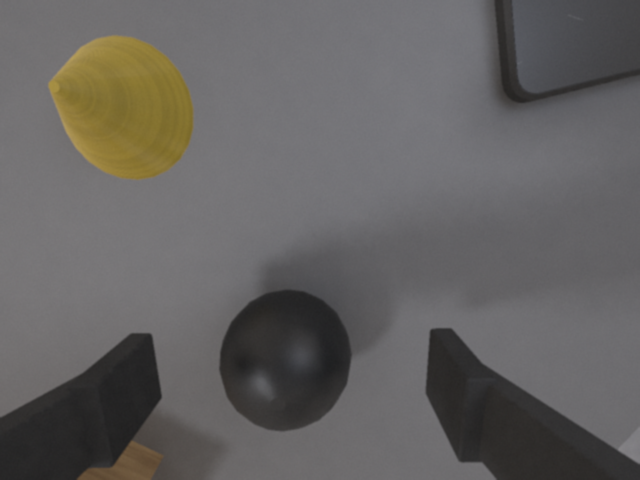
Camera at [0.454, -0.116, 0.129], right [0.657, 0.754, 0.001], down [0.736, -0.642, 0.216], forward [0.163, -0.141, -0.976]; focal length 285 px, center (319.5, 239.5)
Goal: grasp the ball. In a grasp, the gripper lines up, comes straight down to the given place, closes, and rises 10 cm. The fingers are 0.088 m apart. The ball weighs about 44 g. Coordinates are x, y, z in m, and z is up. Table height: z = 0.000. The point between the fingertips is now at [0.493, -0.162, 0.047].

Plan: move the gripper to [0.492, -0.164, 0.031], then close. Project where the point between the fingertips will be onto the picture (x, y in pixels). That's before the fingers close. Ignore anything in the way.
[289, 339]

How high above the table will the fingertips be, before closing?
0.031 m

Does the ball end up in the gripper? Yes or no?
Yes

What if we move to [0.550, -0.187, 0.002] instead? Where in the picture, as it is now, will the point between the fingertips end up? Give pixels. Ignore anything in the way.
[338, 409]

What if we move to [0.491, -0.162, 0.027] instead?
[293, 328]

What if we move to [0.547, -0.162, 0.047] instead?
[393, 463]

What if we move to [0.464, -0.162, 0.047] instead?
[229, 302]
